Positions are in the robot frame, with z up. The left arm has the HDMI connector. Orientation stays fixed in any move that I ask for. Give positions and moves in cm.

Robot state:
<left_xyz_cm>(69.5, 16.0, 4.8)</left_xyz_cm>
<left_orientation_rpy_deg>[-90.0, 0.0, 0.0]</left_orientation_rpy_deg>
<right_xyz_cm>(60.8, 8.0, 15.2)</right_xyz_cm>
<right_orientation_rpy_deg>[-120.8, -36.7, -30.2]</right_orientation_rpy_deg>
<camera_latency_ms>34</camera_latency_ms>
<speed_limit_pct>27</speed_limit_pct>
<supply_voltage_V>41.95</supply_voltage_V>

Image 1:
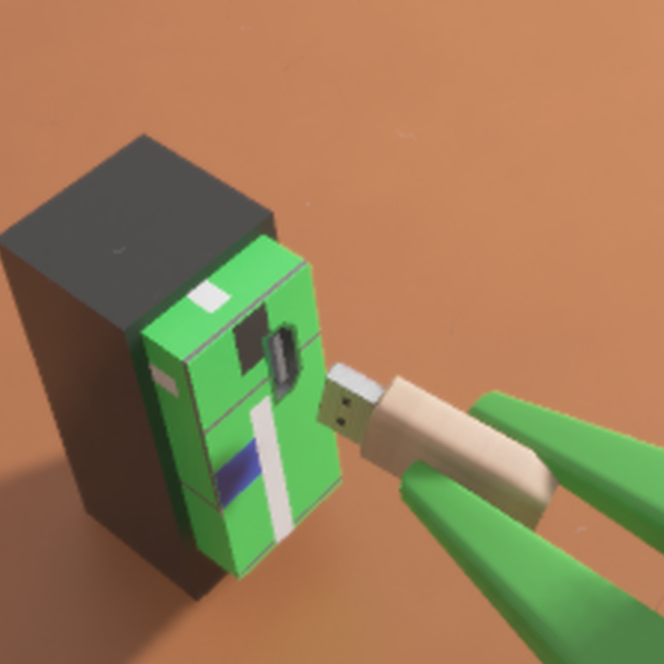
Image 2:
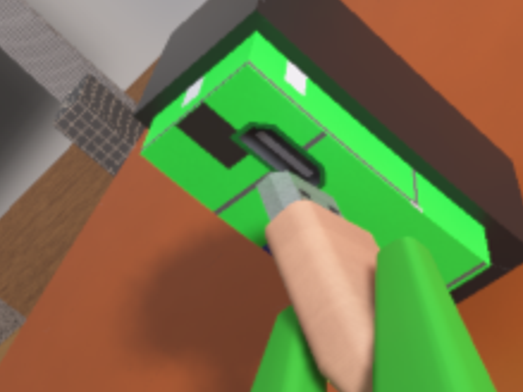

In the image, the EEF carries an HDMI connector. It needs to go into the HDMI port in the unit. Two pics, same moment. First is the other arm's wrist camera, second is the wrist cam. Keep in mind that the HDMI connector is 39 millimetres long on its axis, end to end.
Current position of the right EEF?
(60.8, 8.0, 15.2)
